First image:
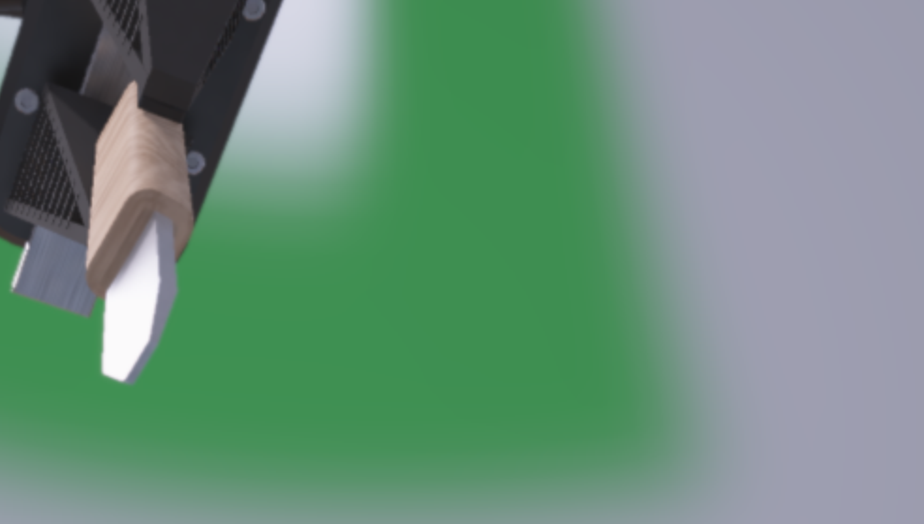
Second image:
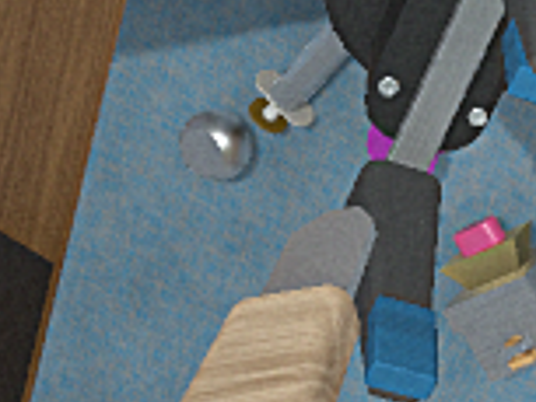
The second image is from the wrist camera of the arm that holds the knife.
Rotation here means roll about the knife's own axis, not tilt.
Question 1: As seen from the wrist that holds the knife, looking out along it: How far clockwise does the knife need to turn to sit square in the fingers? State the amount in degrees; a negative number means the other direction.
9

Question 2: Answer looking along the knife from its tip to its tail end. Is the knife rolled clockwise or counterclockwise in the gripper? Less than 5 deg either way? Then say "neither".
clockwise

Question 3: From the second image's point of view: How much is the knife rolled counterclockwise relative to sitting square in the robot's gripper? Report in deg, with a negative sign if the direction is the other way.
9

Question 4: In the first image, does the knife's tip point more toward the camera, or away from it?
toward
